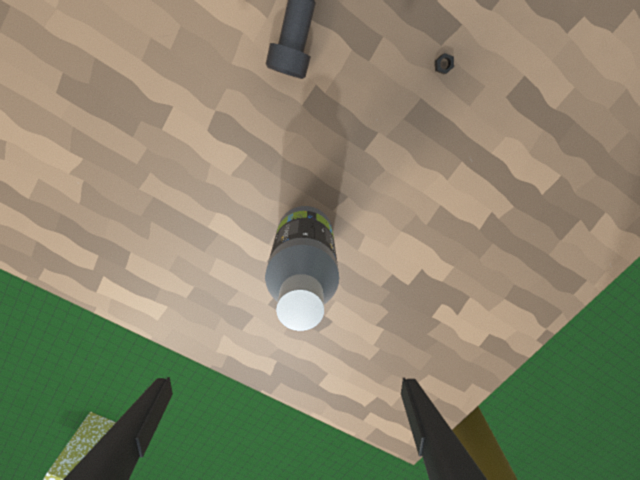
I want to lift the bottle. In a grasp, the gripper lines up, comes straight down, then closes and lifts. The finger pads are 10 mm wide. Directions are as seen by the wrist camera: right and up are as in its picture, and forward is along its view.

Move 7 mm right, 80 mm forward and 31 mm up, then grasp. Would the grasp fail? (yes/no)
no
